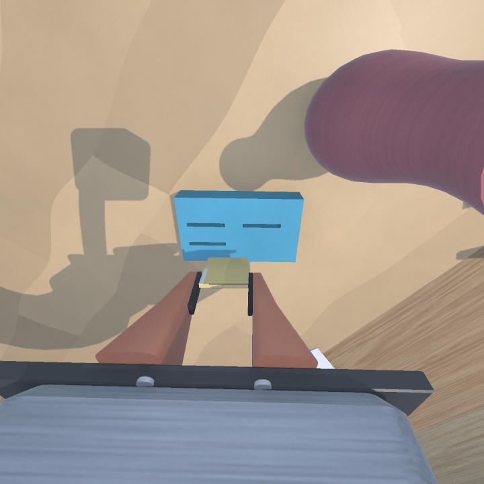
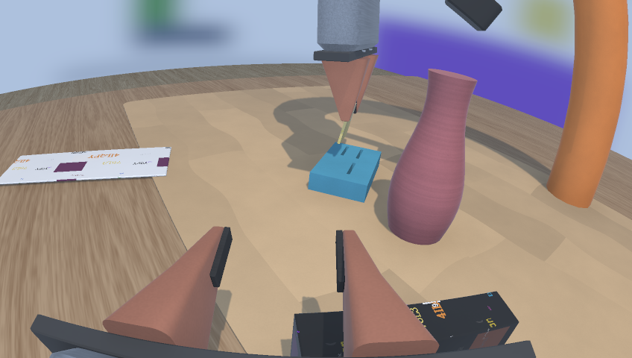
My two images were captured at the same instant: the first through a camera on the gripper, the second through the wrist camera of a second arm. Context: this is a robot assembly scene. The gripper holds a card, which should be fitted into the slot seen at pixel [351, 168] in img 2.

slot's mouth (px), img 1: (261, 225)
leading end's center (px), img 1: (228, 259)
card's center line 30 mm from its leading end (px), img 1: (223, 284)
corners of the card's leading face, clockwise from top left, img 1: (208, 257), (247, 257), (247, 260), (208, 260)
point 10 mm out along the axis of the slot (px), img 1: (262, 233)
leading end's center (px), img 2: (341, 139)
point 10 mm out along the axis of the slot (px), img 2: (353, 157)
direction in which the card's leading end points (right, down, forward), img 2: [-0.26, 0.83, 0.49]
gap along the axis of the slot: 15.5 mm
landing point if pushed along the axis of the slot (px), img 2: (339, 155)
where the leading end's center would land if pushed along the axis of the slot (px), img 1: (230, 246)
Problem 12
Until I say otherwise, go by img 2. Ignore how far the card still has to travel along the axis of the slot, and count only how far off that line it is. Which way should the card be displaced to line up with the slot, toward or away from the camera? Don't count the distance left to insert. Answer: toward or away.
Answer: toward
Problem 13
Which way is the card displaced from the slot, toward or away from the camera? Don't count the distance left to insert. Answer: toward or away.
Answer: away
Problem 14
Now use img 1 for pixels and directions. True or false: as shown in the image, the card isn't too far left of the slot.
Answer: False
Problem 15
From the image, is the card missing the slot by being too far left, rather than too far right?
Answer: Yes
